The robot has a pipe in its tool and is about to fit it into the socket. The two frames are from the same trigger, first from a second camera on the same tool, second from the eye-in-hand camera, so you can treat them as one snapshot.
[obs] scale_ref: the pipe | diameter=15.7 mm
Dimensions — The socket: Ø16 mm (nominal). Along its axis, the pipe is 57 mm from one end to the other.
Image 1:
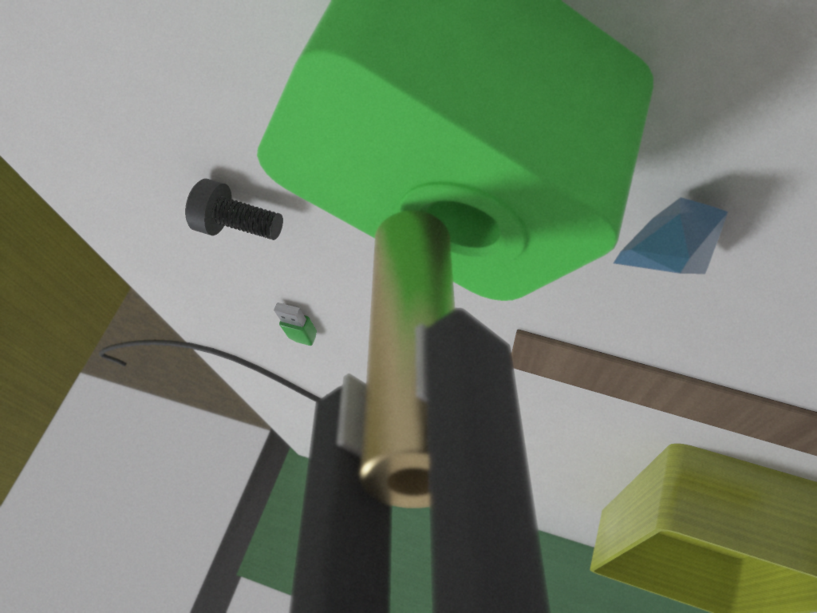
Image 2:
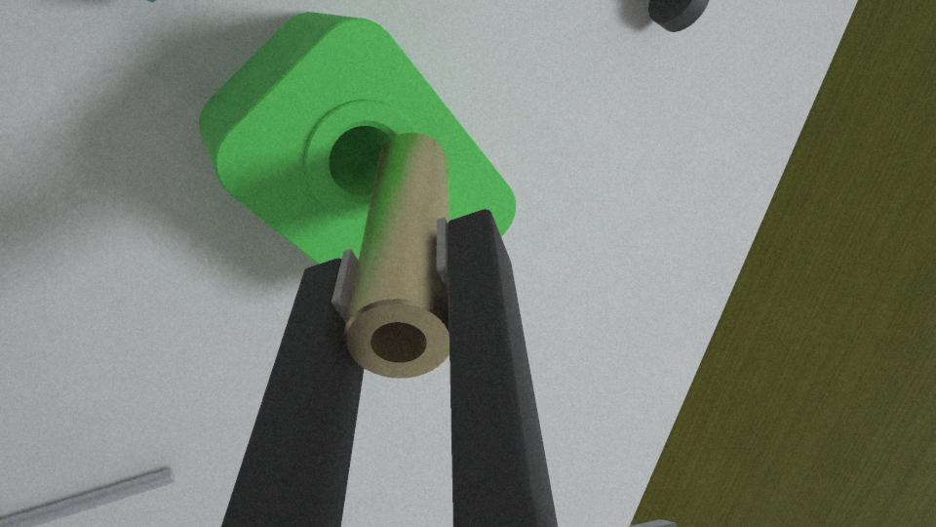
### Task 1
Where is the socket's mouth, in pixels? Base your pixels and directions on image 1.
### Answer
(460, 230)
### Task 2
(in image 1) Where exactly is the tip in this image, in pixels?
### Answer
(412, 241)
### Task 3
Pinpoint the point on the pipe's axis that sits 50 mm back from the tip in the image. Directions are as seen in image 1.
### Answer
(413, 444)
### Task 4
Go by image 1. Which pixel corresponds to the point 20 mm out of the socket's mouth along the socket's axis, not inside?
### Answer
(430, 313)
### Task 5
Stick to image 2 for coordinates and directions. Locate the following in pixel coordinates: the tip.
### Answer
(413, 165)
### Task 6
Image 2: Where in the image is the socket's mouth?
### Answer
(366, 163)
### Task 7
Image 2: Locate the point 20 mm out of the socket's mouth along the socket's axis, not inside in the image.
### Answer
(399, 188)
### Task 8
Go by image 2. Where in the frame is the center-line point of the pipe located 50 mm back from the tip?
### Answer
(401, 312)
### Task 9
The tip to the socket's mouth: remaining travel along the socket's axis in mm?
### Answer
3.7 mm
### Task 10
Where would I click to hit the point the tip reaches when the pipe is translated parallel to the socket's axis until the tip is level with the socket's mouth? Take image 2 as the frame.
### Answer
(407, 161)
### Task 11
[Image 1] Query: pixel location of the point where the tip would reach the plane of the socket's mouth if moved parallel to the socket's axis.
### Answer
(418, 227)
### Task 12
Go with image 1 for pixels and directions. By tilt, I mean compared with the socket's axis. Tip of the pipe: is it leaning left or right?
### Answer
Left.
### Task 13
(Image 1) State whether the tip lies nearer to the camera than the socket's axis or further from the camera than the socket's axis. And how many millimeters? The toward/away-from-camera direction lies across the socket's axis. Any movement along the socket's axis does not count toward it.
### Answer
further, 4.7 mm
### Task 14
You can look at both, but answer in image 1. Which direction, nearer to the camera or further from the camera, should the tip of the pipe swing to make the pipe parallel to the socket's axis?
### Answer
nearer
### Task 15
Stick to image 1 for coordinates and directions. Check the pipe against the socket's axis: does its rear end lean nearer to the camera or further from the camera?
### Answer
nearer
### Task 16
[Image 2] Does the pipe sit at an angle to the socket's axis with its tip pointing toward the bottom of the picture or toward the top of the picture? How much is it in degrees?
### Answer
up, 10.2°
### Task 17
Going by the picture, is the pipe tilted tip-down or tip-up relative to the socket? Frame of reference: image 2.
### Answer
tip-up
